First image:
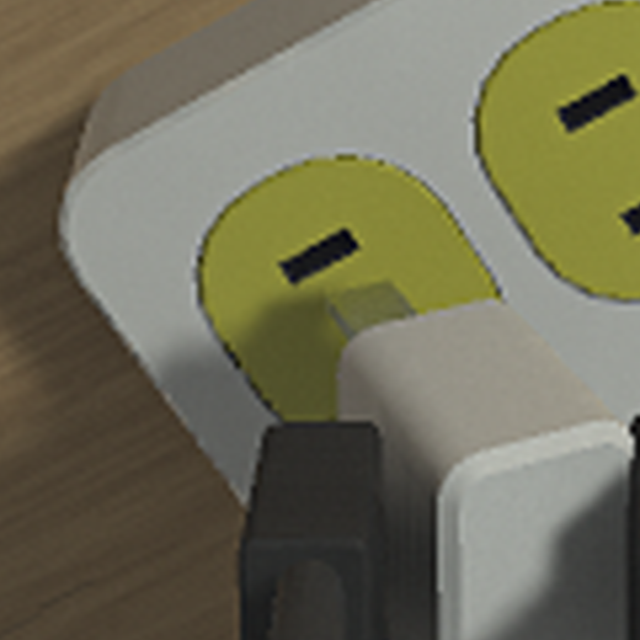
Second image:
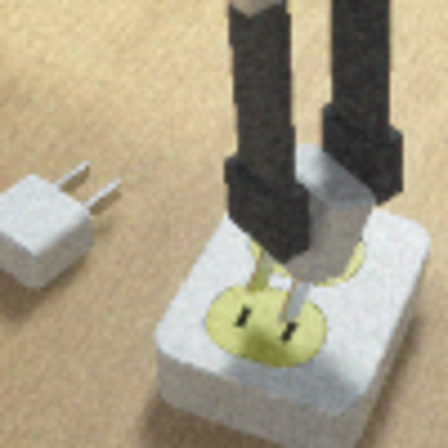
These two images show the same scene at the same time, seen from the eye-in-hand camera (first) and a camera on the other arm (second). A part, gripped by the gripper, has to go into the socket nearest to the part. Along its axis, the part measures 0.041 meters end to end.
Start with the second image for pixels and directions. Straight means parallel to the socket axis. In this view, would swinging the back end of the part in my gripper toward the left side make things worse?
No
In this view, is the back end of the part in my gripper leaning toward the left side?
No
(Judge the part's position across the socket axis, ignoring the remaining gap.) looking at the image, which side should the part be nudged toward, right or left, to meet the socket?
left
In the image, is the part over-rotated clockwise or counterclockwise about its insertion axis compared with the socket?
clockwise
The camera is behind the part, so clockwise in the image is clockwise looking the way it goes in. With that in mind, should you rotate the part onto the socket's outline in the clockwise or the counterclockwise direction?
Rotate it in the counterclockwise direction.
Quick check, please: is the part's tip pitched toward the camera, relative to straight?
Yes
